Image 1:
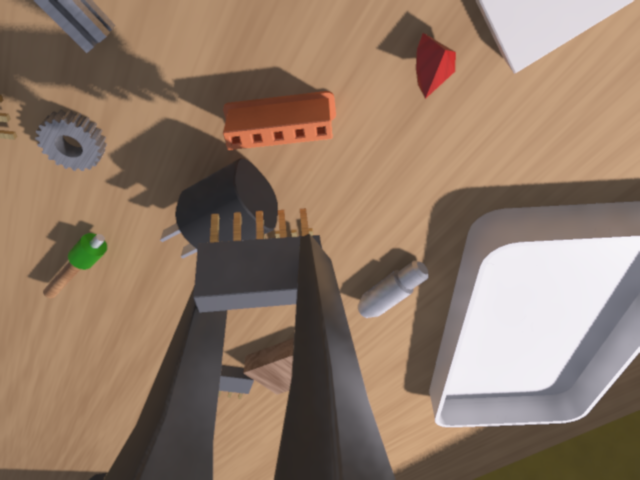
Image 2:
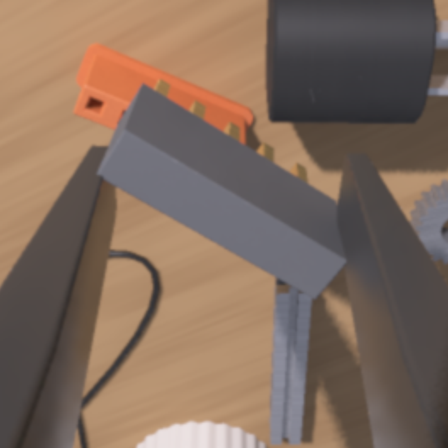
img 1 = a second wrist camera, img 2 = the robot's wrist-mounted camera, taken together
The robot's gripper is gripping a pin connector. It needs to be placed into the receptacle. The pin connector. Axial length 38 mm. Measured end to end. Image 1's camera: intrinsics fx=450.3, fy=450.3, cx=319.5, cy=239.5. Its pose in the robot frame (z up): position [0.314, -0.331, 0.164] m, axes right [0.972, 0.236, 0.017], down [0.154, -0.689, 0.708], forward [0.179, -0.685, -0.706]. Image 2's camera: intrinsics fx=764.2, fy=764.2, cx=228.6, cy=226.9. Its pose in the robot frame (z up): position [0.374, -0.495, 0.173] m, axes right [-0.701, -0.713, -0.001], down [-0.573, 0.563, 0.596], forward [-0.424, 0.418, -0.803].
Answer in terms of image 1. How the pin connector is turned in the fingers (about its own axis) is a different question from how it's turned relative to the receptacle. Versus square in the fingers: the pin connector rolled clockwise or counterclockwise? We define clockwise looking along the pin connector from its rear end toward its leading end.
Clockwise

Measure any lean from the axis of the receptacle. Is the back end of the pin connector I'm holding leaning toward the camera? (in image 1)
No.

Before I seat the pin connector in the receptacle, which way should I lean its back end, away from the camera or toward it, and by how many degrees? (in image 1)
Toward the camera, by 4 degrees.

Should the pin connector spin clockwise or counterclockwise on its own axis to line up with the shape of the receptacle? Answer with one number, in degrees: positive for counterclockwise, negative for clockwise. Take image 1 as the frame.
7

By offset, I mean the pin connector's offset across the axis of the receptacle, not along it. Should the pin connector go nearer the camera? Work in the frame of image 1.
Yes

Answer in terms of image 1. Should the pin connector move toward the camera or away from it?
toward
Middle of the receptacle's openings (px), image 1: (277, 135)
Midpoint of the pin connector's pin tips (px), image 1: (259, 213)
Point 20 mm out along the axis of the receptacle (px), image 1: (274, 168)
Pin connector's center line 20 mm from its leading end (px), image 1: (260, 256)
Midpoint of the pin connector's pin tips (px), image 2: (231, 129)
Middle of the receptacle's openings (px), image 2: (161, 133)
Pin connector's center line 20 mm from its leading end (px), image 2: (228, 172)
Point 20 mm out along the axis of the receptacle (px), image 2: (154, 180)
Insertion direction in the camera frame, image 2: [0.00, -0.60, 0.80]
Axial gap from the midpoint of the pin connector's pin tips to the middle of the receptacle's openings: 21 mm
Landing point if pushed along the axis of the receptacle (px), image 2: (231, 82)
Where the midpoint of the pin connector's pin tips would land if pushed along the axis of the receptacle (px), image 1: (263, 178)

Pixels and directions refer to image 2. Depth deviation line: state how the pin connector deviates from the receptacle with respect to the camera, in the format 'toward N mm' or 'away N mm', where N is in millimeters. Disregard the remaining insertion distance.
toward 14 mm

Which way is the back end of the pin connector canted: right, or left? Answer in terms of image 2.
It's canted left.

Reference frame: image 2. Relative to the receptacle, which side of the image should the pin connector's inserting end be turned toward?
Left
